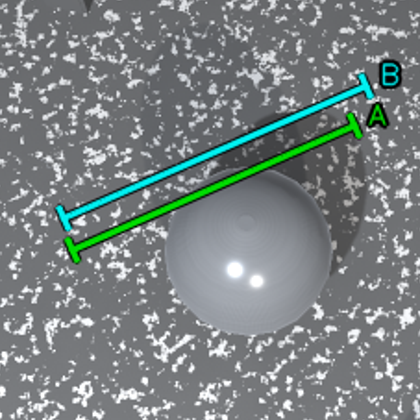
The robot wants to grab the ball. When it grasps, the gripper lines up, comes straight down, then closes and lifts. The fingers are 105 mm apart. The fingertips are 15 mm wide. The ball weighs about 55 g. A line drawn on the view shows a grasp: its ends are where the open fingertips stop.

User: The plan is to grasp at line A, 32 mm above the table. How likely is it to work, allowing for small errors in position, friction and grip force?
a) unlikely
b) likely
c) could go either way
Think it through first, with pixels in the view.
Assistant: Open fingertips: [72, 250] and [354, 125]
Way in: clear.
The fingers overlap it by 19 mm from their tips.
They meet a corner or a slope.
That's too steep for friction to hold.
Answer: a
